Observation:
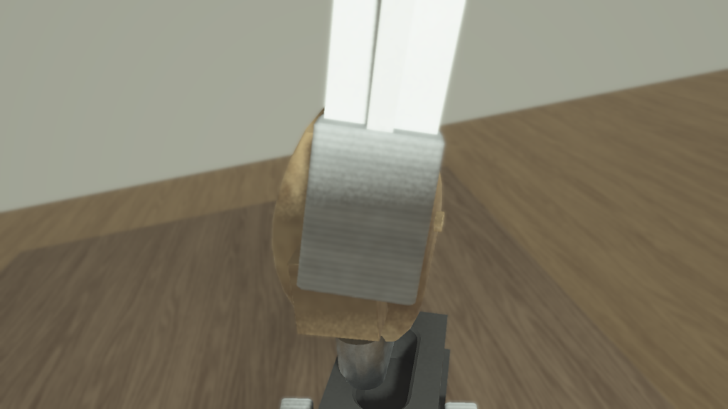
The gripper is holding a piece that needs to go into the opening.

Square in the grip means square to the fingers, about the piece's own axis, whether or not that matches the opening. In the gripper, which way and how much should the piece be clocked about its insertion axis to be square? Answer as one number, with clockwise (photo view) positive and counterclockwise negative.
-9°
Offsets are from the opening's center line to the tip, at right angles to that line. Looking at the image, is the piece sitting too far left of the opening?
Yes
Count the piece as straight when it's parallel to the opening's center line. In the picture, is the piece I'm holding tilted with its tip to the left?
No
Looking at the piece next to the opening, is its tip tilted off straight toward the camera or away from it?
Its tip is tilted off away from the camera.
